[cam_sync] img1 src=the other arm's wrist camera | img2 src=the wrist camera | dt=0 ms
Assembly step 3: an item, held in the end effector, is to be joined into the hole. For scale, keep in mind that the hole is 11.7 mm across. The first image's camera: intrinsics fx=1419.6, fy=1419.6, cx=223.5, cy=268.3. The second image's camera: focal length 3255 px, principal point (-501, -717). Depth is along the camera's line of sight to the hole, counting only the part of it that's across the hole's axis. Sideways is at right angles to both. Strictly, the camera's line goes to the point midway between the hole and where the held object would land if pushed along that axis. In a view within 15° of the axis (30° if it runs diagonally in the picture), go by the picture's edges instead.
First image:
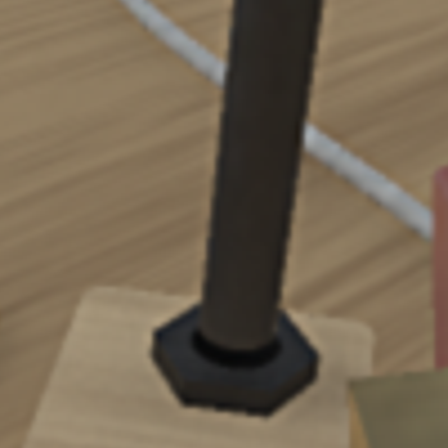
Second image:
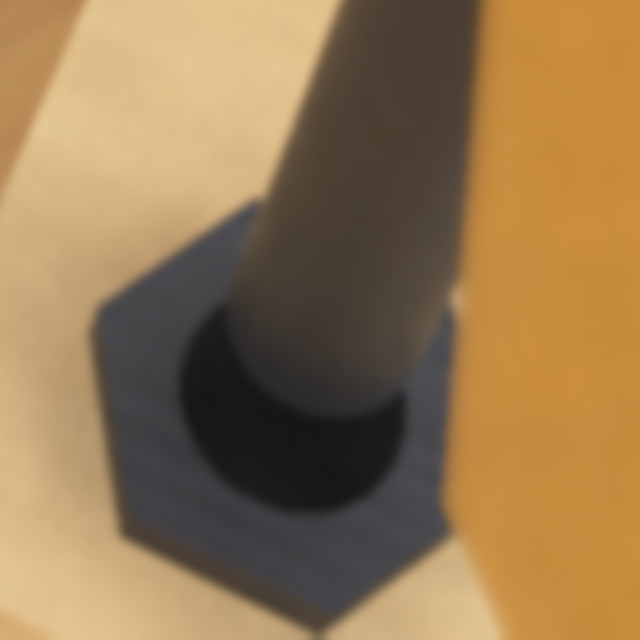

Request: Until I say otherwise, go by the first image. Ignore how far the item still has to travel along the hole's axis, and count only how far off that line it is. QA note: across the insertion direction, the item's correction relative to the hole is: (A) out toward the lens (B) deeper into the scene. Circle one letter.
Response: B
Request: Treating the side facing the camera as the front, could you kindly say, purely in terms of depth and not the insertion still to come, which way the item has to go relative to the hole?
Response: Toward the back
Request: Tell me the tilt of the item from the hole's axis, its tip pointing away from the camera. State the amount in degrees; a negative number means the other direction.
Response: 2
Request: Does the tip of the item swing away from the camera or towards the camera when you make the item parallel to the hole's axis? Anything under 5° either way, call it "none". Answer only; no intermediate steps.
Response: none
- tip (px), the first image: (237, 325)
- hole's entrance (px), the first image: (236, 342)
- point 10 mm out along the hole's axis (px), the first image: (243, 276)
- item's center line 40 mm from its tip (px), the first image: (275, 27)
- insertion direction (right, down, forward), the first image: [-0.09, 0.85, 0.52]
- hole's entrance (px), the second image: (292, 398)
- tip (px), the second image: (323, 321)
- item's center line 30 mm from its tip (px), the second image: (436, 70)
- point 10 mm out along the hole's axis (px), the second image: (325, 336)
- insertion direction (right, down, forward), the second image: [0.04, 0.59, 0.81]
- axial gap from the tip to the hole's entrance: 4.5 mm
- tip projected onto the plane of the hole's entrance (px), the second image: (308, 349)
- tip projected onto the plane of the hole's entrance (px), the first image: (234, 355)
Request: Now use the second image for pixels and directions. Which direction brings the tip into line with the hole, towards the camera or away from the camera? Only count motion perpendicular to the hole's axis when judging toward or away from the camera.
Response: towards
